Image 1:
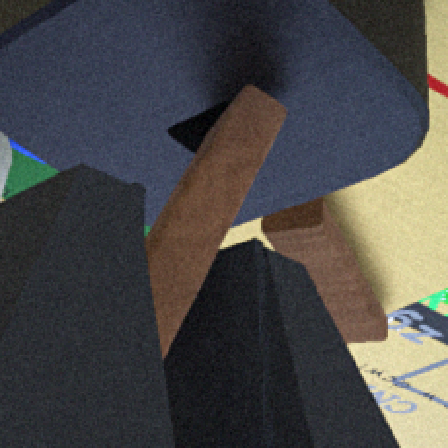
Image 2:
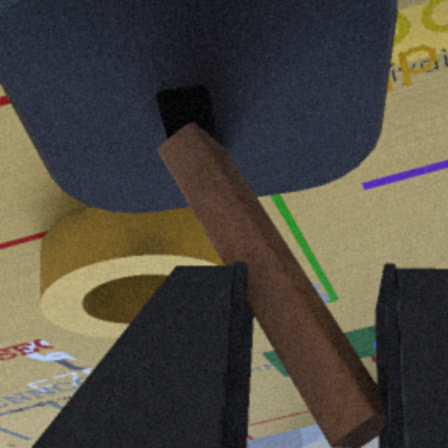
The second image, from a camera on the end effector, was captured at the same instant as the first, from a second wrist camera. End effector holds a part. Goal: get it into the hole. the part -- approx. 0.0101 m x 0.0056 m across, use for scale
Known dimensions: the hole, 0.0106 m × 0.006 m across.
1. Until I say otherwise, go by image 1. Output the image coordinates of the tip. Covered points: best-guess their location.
(246, 124)
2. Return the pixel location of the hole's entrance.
(213, 128)
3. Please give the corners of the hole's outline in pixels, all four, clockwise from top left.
(162, 130), (231, 97), (266, 126), (196, 156)
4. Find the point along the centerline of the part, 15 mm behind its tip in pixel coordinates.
(199, 209)
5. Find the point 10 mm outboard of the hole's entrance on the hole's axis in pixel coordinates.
(203, 200)
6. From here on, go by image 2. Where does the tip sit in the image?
(193, 151)
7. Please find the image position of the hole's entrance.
(187, 116)
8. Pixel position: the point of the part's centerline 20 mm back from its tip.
(272, 278)
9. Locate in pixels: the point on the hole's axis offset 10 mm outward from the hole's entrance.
(195, 187)
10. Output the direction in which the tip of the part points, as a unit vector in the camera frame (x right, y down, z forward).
[-0.51, -0.74, 0.44]
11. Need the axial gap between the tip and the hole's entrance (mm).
2
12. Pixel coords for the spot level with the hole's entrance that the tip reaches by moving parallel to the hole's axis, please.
(192, 140)
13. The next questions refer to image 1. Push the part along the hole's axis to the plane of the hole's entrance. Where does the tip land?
(247, 113)
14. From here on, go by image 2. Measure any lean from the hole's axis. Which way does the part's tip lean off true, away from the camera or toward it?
Away
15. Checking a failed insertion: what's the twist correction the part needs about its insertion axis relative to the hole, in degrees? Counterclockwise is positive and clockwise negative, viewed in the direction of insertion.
-23°
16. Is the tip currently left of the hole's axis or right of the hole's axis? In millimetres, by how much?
0 mm
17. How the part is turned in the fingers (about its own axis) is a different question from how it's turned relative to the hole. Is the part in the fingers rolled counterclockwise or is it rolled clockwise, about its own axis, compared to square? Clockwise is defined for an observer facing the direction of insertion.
Counterclockwise
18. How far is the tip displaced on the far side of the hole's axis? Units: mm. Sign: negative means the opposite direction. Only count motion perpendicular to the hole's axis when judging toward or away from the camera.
+5
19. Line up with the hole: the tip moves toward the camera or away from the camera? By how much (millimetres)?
5 mm toward
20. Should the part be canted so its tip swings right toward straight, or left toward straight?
Right
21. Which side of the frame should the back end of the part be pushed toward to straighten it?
Left
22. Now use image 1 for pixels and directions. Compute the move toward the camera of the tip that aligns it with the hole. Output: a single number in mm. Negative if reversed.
-3
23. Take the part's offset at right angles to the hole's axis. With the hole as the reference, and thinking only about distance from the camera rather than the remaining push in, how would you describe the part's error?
Closer to the camera than the target
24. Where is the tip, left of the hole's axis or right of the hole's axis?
Right
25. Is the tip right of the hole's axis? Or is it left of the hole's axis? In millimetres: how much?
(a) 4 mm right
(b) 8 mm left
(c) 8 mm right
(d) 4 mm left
a
